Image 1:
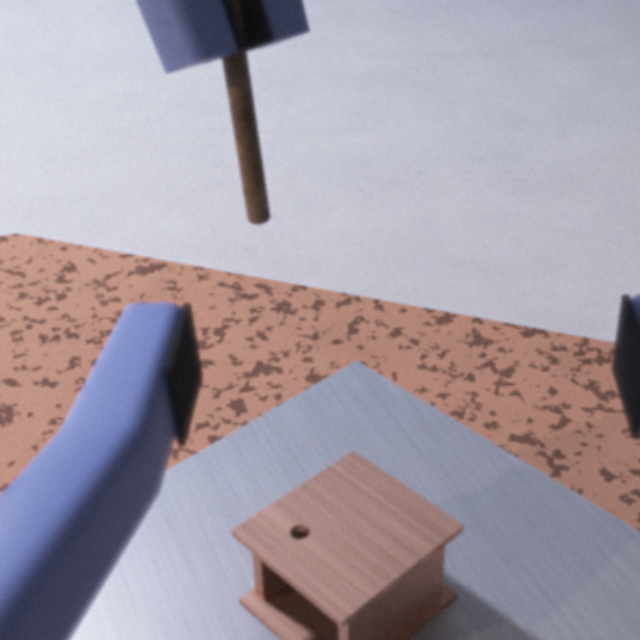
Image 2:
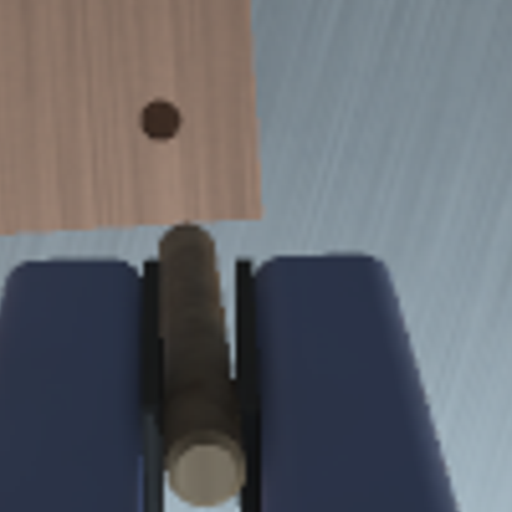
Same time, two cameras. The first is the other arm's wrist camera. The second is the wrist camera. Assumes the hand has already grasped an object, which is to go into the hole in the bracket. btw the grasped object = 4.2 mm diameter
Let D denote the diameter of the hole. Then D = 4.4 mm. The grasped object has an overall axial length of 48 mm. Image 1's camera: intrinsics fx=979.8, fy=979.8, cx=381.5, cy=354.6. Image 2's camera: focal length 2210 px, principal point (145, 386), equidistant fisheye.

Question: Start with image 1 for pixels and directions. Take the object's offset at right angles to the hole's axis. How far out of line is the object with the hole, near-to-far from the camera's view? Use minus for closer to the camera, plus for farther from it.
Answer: +1.1 mm
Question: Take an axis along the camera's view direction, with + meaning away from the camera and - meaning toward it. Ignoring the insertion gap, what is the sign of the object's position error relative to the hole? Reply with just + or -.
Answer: +
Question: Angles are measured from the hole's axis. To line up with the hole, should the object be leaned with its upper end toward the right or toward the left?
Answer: Its upper end should be leaned toward the right.
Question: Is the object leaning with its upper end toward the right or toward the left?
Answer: Its upper end is leaning toward the left.
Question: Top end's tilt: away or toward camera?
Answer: away
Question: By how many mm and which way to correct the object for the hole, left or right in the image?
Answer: 4.4 mm right
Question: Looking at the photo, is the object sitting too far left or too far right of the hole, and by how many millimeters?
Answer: Too far left, 4.4 mm
